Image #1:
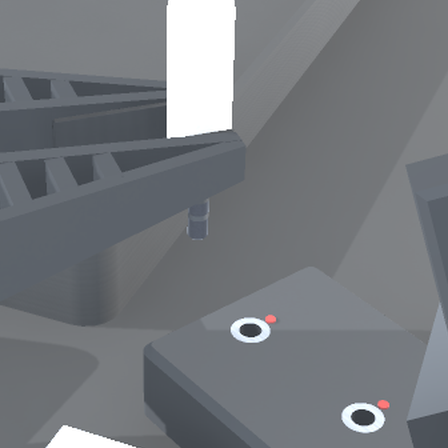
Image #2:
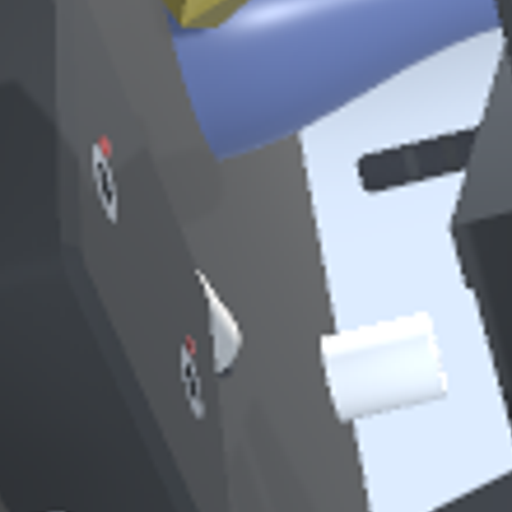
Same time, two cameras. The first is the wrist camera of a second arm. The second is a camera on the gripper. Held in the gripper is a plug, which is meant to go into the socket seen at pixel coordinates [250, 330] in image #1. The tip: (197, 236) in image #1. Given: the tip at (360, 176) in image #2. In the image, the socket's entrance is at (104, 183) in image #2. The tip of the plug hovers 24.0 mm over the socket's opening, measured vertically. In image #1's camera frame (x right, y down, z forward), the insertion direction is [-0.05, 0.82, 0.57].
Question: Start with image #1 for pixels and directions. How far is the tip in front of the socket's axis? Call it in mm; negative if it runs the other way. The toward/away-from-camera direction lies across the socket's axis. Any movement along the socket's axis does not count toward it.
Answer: 4.4
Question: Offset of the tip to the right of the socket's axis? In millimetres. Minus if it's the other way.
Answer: -10.0
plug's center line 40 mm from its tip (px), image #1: (201, 23)
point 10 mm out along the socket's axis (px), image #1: (252, 287)
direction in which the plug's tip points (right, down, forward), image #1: [-0.05, 0.82, 0.57]
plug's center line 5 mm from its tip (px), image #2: (415, 162)
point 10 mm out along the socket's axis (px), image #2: (207, 157)
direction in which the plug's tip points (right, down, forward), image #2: [-0.96, 0.25, 0.10]
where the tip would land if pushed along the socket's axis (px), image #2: (98, 241)
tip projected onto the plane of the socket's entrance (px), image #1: (195, 343)
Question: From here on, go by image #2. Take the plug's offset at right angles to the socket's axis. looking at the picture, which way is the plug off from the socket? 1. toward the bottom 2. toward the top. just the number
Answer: 1
